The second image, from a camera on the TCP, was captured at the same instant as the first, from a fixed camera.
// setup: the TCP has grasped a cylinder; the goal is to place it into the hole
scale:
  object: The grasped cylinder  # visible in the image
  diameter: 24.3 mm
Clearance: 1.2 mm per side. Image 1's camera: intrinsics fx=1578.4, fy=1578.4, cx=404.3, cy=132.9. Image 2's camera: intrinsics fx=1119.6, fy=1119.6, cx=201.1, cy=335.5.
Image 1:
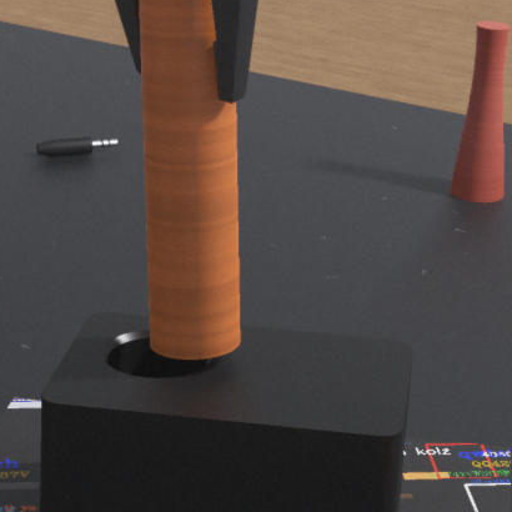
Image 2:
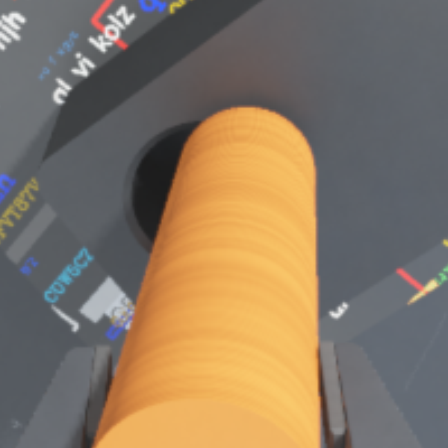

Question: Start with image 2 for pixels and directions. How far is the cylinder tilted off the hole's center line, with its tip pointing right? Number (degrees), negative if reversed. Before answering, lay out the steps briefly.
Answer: Tip at (246, 173)
50 mm back along its center line: (229, 293)
If it were straight, that would be at (261, 294)
The difference has a component of 31.9 px left
At about 7.14 px/mm, that's 31.9 / 7.14 = 4.5 mm
Its tail end leans asin(4.5 / 50) = 5° that way, so its tip points right
So: +5
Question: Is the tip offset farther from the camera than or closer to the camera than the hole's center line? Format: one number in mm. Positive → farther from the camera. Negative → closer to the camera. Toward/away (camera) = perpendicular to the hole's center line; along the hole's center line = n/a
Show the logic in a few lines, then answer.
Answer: Image 2: tip at (246, 173), hole at (202, 199)
Image 1: tip at (195, 342), hole at (157, 353)
Let g be the gap along the axis, d the offset away from image 2's camera, and s the offset to the right in image 2
s ≈ 8.3 mm
In image 2 it looks -4.4 mm out along the axis: 0.36 g + 0.93 d - 0.05 s = -4.4
In image 1 it looks 3.0 mm out along the axis: 0.9 g - 0.32 d - 0.3 s = 3.0
Solving: g = 4.0 mm, d = -5.8 mm
So: -5.8
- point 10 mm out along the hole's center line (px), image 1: (158, 319)
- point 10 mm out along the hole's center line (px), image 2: (203, 219)
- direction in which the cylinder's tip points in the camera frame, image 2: [0.08, -0.47, 0.88]
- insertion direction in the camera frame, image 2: [-0.01, -0.47, 0.88]
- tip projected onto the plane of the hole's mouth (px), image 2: (245, 166)
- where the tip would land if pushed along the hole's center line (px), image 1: (194, 355)
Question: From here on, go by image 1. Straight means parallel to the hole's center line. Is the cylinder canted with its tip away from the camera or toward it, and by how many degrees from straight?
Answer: Tip toward the camera, 4°
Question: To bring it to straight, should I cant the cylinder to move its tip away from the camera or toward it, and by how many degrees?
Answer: Tip away from the camera, 4°
